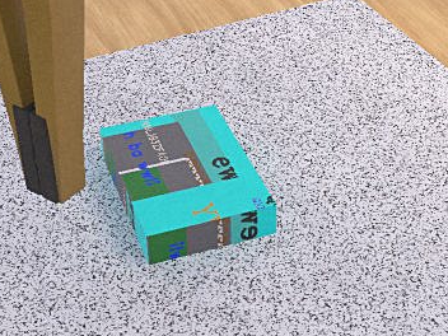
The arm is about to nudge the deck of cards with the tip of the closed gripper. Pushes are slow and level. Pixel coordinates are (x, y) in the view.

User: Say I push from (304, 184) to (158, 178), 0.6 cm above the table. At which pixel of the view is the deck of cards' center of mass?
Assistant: (184, 178)

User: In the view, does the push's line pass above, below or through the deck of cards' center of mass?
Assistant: Through it

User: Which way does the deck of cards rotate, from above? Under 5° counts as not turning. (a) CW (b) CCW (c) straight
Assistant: c
